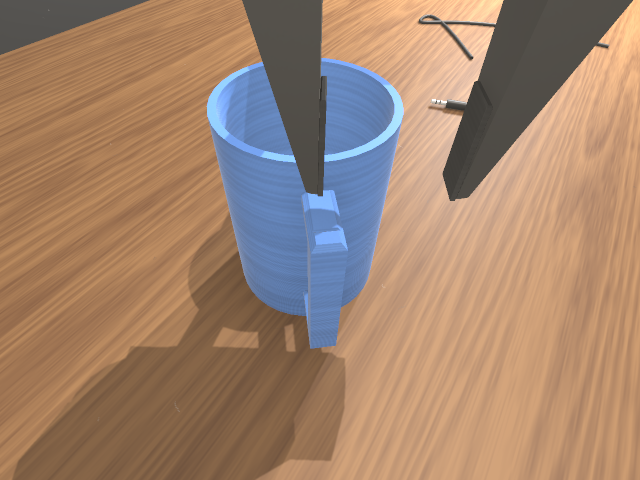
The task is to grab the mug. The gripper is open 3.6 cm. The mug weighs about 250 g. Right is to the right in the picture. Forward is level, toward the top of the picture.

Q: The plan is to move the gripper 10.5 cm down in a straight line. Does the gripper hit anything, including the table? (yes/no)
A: yes
